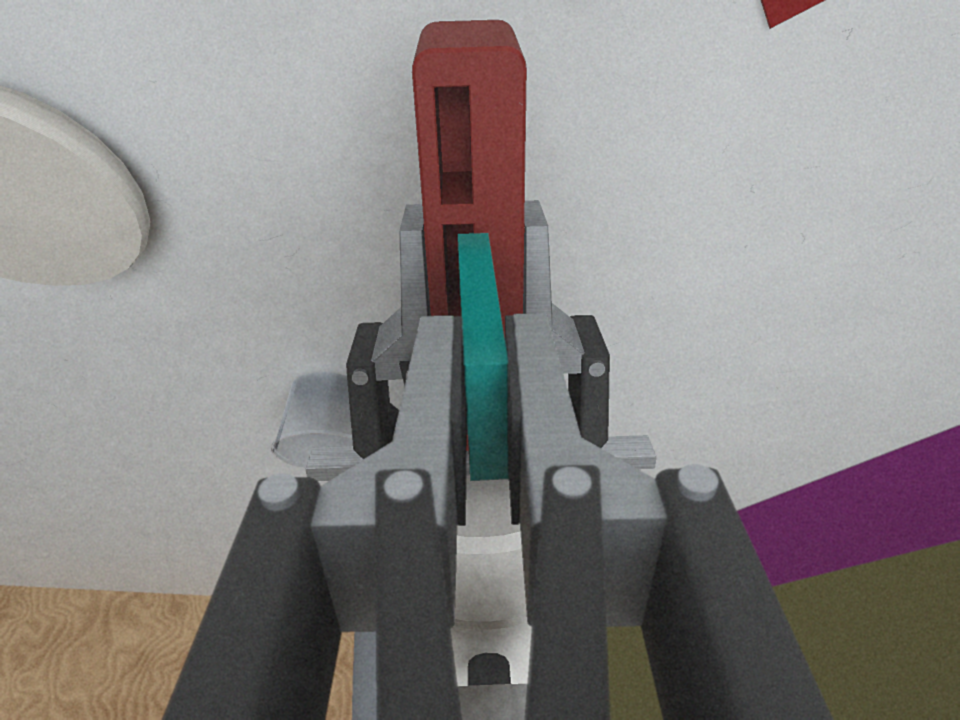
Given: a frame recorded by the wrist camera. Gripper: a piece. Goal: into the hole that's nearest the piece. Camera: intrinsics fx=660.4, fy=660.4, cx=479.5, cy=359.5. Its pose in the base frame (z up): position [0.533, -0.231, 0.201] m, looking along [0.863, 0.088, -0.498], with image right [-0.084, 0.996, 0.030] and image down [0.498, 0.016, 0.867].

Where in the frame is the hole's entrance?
[460, 273]
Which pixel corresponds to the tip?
[474, 283]
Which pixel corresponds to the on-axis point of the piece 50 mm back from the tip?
[486, 412]
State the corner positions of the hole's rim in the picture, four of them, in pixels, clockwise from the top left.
[442, 225], [473, 224], [476, 317], [448, 318]
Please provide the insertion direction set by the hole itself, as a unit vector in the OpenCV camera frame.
[-0.03, -0.58, 0.81]
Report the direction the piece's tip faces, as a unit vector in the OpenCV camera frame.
[-0.05, -0.54, 0.84]
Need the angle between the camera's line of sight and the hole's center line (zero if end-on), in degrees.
28 degrees
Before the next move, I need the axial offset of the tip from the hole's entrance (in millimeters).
5.3 mm
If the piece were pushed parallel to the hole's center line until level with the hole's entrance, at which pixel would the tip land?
[474, 272]
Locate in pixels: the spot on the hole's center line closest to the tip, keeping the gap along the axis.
[460, 284]
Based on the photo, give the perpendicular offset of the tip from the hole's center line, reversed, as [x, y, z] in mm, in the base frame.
[0.5, -3.4, 0.1]
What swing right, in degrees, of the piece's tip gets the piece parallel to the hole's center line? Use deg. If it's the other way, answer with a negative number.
1
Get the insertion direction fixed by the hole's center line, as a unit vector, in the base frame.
[0.41, 0.03, -0.91]
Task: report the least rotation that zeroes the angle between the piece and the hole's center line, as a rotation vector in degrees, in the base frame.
[1, 3, 1]
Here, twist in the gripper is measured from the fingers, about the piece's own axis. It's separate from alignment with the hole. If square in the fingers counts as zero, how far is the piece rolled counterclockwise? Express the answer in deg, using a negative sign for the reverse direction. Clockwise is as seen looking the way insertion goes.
0
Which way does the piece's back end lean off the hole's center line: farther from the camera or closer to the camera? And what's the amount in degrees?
closer, 3 degrees
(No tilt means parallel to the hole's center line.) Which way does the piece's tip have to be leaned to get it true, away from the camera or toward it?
Toward
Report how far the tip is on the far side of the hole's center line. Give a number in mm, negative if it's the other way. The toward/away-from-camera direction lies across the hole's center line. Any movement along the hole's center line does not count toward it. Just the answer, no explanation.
-0.2
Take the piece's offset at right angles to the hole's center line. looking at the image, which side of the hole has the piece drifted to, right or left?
right
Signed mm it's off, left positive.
-3.4 mm
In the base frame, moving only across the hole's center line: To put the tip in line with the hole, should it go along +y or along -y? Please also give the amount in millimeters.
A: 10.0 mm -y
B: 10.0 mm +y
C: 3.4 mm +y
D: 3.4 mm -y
D
